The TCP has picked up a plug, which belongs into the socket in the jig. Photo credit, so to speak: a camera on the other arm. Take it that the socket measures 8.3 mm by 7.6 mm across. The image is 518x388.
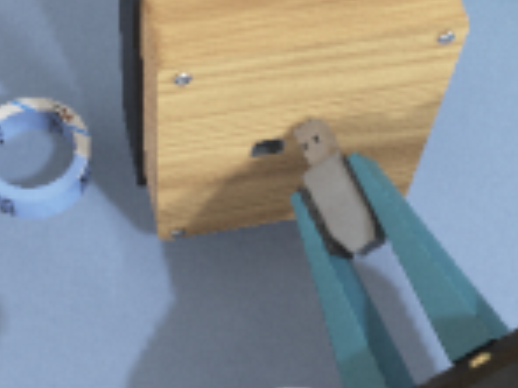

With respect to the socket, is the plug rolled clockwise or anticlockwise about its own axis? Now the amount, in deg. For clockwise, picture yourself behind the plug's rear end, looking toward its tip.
Can't tell exactly from this view: probably between 27 deg anticlockwise and 78 deg anticlockwise. I'd look again from closer, or from another side.

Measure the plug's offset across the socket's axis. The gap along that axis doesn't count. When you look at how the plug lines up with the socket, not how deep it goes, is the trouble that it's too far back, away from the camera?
No

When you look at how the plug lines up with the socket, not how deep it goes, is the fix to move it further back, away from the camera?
Yes

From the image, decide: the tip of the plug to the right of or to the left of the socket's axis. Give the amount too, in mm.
Right, 11.2 mm

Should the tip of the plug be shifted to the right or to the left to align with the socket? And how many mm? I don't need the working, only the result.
Left, 11.2 mm

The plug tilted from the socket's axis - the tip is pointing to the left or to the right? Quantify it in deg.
Left, 10 deg

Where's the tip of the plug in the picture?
[307, 127]

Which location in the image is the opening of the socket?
[267, 147]

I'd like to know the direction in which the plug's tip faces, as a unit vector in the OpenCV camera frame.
[-0.36, -0.79, 0.50]

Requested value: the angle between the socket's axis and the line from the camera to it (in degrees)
63 deg

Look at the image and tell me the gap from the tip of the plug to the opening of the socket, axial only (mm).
1.1 mm

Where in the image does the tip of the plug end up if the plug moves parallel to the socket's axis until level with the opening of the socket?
[306, 123]

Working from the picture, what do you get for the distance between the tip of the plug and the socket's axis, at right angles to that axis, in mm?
13.3 mm
